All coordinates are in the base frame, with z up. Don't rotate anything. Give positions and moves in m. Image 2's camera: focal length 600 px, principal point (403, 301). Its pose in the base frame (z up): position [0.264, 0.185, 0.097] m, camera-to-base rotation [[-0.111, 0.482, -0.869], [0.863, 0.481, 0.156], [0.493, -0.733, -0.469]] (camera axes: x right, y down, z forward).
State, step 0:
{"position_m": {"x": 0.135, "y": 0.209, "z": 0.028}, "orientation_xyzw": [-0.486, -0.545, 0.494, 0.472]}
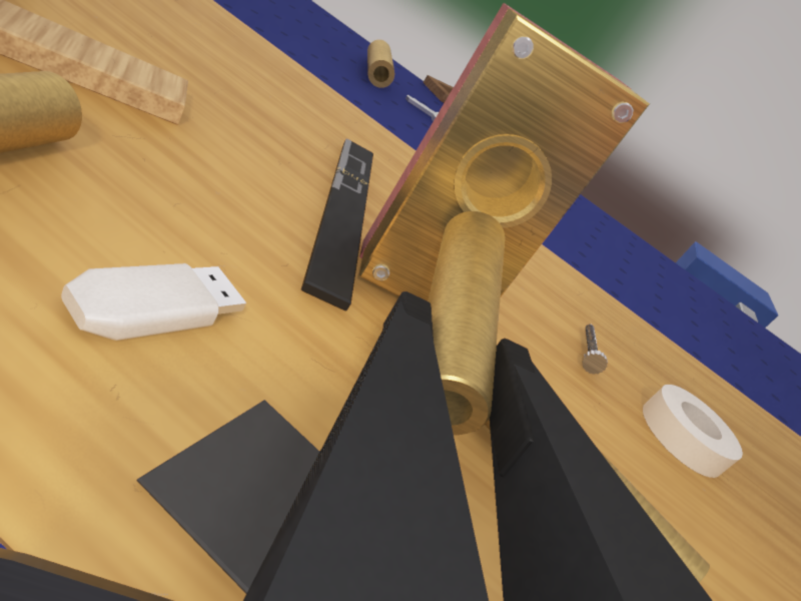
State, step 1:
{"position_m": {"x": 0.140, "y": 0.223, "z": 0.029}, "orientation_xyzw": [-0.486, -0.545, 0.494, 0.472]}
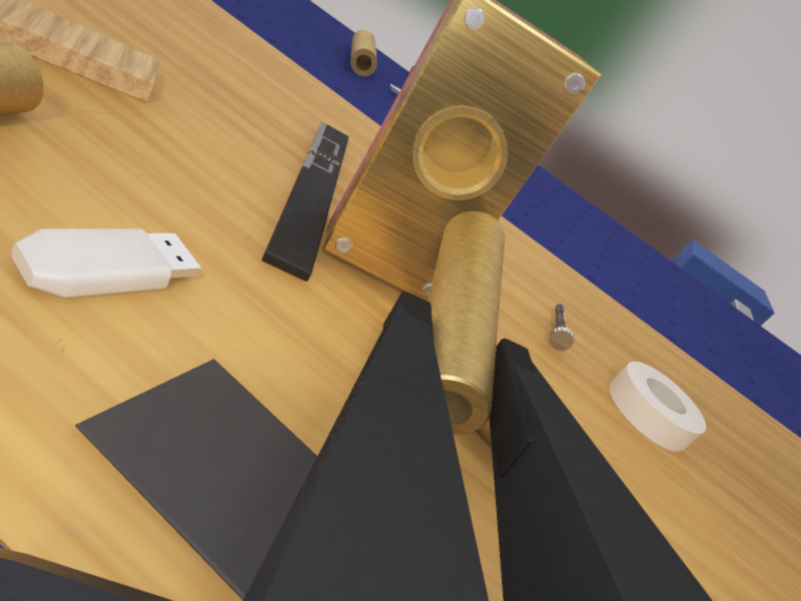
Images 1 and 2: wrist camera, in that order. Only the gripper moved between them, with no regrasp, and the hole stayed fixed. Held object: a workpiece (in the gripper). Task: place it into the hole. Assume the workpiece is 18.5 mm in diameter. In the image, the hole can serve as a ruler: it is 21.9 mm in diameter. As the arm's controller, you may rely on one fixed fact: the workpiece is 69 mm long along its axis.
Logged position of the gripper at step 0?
{"x": 0.135, "y": 0.209, "z": 0.028}
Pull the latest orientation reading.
[-0.486, -0.545, 0.494, 0.472]
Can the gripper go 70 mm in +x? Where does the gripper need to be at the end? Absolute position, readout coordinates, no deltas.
{"x": 0.210, "y": 0.223, "z": 0.029}
